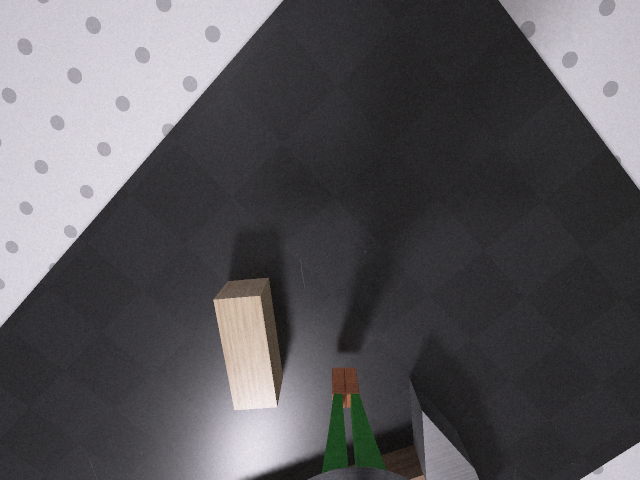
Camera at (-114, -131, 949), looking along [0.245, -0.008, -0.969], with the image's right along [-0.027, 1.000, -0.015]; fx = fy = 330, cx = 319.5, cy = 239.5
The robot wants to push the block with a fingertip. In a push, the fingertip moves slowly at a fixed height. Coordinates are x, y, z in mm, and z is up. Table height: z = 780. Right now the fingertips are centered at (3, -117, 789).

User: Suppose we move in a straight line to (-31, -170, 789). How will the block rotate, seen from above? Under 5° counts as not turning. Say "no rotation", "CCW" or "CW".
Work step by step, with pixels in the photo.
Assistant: The push goes from (343, 373) to (247, 315).
In the photo, it goes mostly left.
The center of mass is at (251, 342).
The push's line passes above the center of mass.
Pushing left, above the center of mass, turns it counterclockwise.
Answer: CCW

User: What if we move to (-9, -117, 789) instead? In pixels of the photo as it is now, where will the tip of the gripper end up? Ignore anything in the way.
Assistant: (344, 355)
